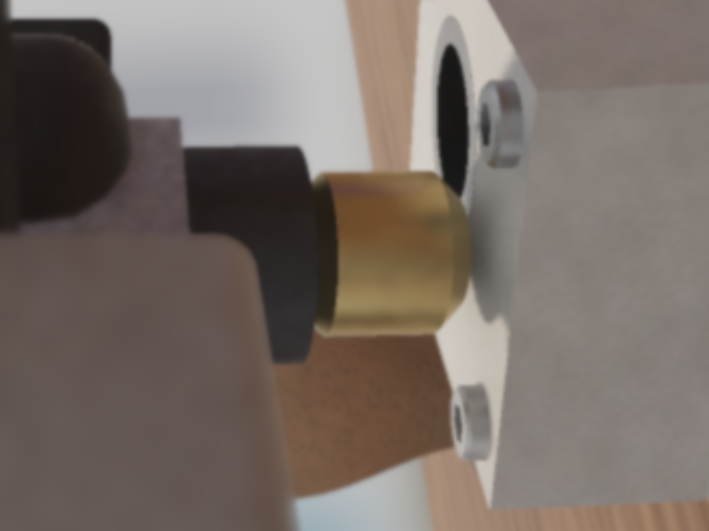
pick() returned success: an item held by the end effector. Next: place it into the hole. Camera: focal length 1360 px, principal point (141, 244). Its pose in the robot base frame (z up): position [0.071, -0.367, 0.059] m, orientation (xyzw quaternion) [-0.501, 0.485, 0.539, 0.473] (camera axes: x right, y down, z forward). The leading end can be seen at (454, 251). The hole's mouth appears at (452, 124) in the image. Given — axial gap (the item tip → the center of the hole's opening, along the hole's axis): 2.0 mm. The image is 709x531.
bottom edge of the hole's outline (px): (455, 204)
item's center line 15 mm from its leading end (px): (286, 254)
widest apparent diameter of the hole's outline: 161 px
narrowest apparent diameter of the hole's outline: 33 px
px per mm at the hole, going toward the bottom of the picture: 10.6
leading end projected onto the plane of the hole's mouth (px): (477, 250)

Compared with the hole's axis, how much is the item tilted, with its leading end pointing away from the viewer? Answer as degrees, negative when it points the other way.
5

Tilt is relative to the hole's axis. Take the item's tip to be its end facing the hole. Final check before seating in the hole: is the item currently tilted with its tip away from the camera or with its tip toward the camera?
It is tilted with its tip 5° away from the camera.

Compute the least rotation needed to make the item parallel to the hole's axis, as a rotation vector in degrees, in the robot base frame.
[-5, -2, 0]

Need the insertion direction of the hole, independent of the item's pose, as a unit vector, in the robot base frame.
[0.00, 0.00, -1.00]

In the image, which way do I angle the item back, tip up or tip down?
Tip up

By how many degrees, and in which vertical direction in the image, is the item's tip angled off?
2° down

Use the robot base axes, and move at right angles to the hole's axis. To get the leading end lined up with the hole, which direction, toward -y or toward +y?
+y

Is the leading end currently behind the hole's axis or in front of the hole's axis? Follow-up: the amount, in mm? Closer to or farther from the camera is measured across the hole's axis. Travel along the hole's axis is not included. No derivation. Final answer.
in front, 8.5 mm

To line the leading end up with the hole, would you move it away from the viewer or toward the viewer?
away
